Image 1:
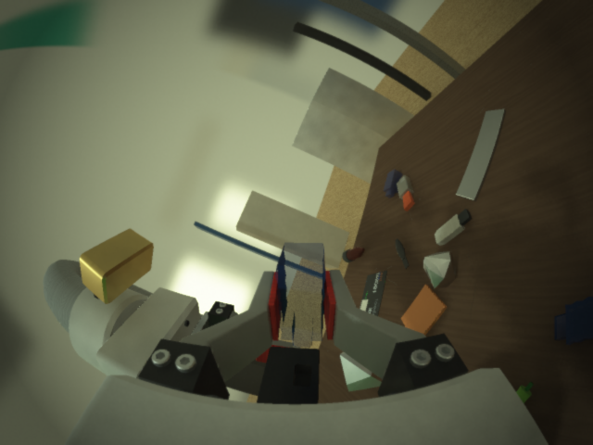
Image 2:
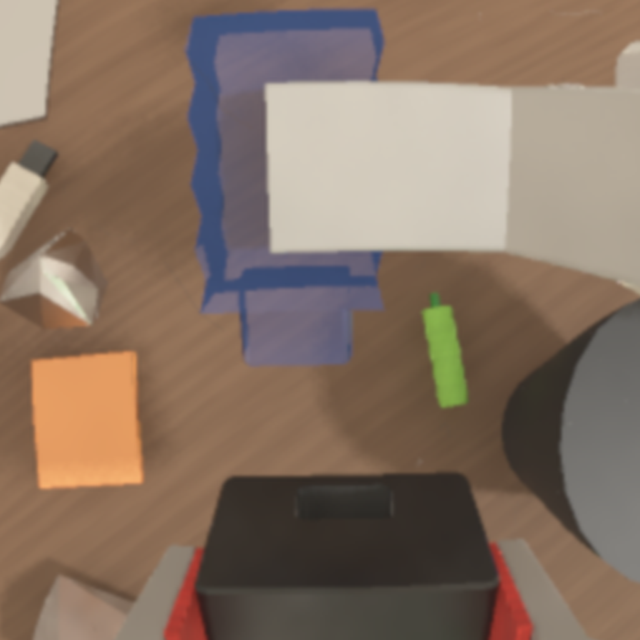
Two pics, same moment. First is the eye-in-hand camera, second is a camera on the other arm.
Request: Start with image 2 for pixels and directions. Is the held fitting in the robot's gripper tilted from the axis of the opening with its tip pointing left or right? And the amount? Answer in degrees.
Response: right, 0.1 degrees
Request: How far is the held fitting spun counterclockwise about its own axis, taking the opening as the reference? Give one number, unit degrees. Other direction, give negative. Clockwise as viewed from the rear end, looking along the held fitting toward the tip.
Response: 0.0
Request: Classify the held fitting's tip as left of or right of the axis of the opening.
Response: left
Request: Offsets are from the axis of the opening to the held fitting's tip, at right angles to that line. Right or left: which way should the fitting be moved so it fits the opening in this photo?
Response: right
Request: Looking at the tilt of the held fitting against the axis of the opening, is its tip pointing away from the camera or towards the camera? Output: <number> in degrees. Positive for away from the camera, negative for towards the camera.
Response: -0.2
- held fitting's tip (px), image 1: (303, 336)
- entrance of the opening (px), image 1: (302, 374)
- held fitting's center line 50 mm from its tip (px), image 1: (302, 255)
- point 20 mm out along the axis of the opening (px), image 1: (302, 354)
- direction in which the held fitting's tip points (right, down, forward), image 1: [0.02, 0.95, 0.30]
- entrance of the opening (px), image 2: (344, 501)
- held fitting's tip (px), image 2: (298, 354)
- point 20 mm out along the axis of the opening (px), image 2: (342, 399)
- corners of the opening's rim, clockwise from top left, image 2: (297, 486), (390, 484), (394, 517), (294, 519)
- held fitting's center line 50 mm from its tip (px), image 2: (289, 28)
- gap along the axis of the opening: 28.0 mm
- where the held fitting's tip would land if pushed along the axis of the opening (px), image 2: (305, 501)
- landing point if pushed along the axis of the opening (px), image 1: (303, 366)
